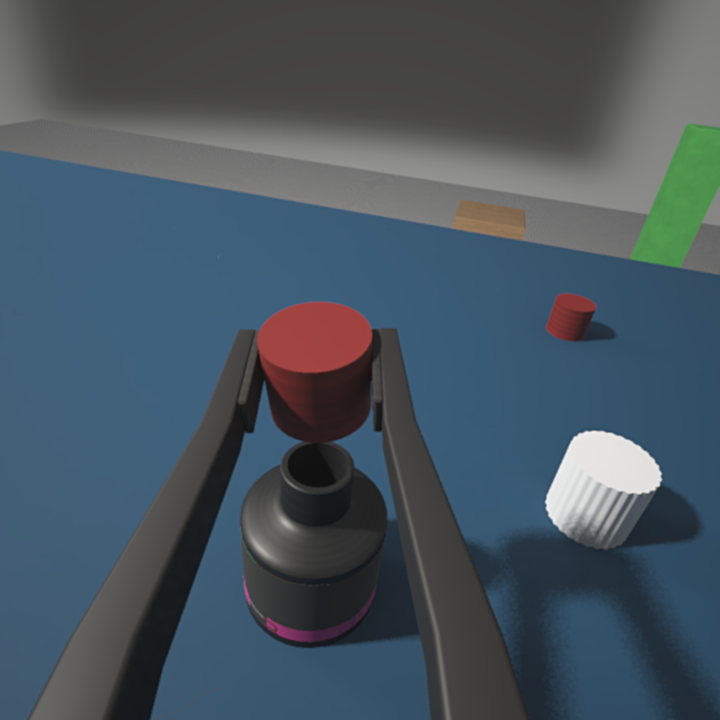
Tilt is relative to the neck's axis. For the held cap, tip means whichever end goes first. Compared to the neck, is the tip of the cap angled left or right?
Right.

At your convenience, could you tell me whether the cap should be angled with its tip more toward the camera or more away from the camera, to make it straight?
Toward

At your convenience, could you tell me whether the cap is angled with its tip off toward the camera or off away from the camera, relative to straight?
Away

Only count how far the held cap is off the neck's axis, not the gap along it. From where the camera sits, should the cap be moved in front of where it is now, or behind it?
behind

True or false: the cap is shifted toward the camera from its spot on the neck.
True
